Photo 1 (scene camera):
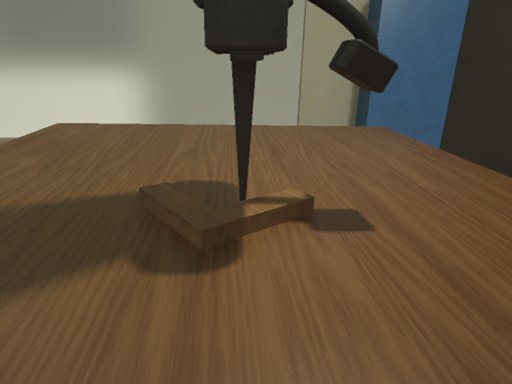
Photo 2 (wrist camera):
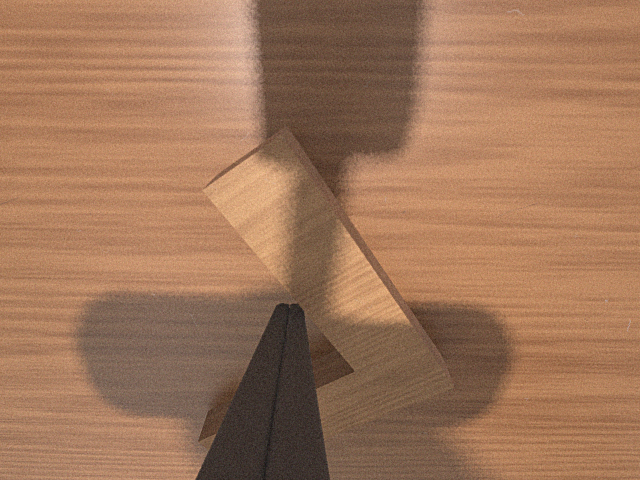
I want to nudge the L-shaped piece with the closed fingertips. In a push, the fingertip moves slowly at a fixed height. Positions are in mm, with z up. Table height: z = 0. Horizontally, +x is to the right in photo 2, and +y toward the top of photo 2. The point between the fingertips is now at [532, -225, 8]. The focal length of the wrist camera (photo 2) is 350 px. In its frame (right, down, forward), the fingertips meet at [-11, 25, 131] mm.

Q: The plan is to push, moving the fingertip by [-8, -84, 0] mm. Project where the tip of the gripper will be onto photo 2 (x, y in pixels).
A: [280, 446]

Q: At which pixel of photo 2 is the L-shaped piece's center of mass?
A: [321, 347]

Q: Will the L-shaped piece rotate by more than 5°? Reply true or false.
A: true
